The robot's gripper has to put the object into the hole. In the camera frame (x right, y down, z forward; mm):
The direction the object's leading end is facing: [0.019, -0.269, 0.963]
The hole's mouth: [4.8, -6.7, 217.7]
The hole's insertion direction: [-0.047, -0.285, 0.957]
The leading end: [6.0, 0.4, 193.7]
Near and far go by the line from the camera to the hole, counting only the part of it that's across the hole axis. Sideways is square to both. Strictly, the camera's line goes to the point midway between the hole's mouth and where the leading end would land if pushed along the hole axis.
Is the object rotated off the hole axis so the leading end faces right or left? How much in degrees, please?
3° right
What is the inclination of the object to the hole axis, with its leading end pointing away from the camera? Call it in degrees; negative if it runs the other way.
2
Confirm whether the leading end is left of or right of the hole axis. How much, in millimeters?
0 mm
